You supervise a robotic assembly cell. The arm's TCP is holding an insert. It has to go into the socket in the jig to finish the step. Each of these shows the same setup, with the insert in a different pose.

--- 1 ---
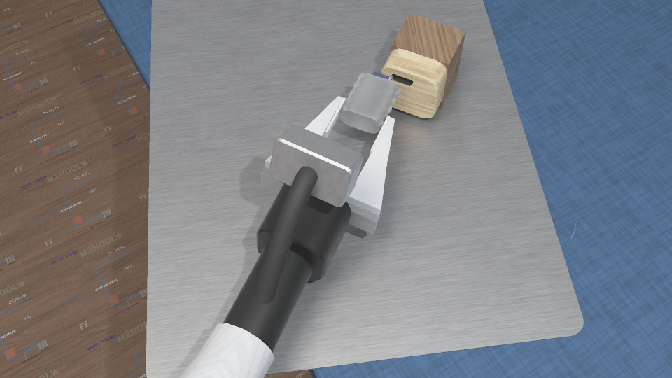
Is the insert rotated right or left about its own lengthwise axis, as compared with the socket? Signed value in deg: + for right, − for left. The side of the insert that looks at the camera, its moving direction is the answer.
-0.3
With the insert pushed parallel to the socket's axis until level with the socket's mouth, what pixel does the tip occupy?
(384, 75)
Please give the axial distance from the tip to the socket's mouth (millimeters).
1.8

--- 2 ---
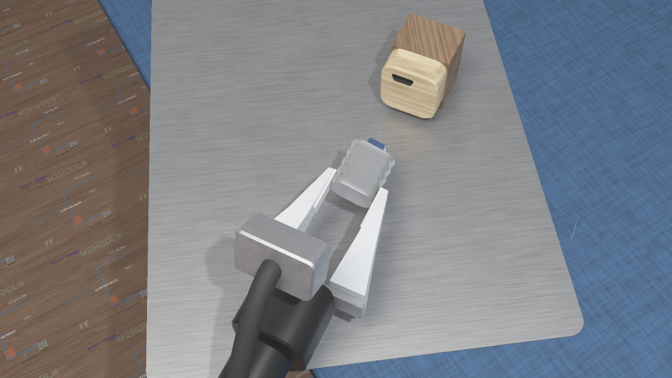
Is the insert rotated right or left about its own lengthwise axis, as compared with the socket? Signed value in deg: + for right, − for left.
14.4
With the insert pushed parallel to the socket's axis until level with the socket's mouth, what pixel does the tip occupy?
(410, 83)
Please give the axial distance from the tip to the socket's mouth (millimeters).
69.1

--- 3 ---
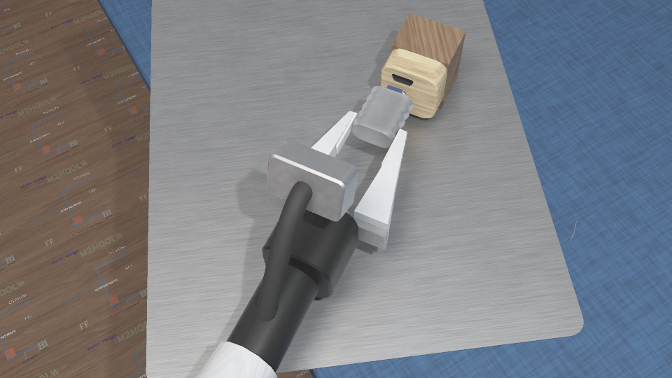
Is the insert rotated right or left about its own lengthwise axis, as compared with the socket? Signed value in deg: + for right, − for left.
0.0
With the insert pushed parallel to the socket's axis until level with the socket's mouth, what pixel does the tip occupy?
(402, 80)
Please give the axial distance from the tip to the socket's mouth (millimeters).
11.3

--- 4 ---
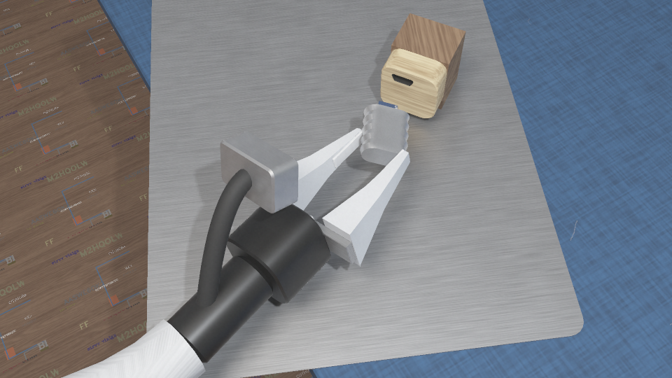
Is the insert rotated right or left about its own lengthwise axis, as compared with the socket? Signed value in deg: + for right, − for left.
16.9
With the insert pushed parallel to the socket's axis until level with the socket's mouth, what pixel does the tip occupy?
(401, 78)
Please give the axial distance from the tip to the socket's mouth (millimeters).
30.8
